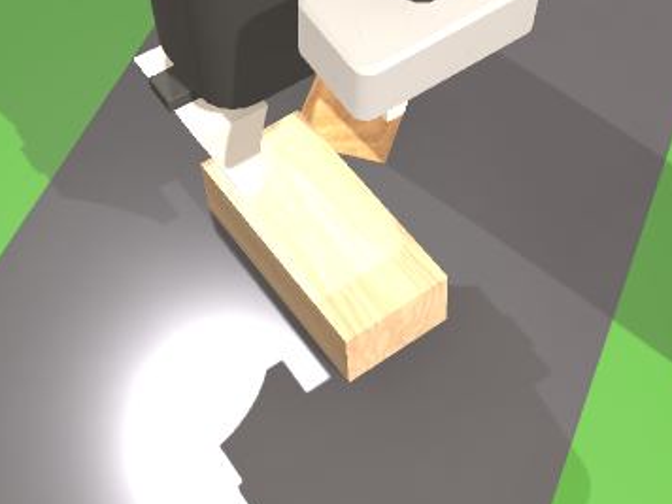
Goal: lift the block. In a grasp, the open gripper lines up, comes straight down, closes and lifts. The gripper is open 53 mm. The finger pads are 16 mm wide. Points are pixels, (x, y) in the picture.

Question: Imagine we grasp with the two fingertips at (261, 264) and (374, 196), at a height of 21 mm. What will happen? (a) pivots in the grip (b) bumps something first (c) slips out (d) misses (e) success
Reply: e
